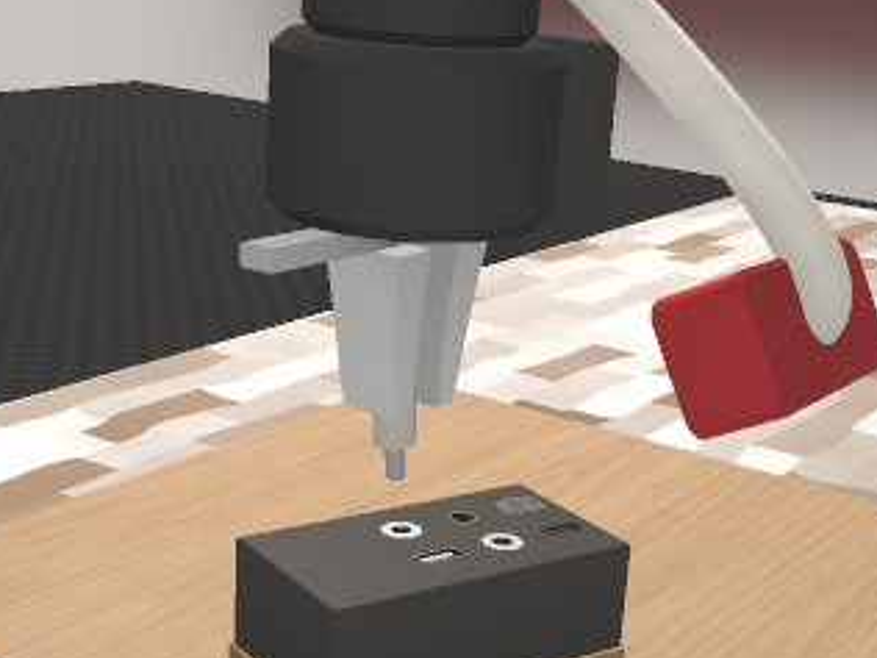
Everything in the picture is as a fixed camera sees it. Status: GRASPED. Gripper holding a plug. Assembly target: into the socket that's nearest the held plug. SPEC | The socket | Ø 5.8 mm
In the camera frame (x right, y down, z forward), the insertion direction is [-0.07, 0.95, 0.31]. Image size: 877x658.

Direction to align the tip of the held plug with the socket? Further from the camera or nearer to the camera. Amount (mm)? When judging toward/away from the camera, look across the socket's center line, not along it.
2.6 mm further
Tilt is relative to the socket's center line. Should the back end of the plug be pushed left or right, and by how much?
Right, 4°
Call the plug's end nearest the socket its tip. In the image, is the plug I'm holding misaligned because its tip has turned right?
Yes
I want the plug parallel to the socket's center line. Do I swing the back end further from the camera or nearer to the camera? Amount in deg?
Can't tell exactly from this view: probably between 2° further and 30° further. A closer look or another angle would help.
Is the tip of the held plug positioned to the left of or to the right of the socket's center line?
Left
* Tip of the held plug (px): [395, 477]
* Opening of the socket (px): [401, 529]
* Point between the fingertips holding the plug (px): [398, 405]
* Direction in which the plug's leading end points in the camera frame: [0.00, 0.91, 0.42]
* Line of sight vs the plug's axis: 63°
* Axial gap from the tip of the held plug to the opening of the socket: 16.3 mm
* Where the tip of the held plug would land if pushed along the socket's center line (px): [392, 532]
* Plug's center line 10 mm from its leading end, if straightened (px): [397, 442]
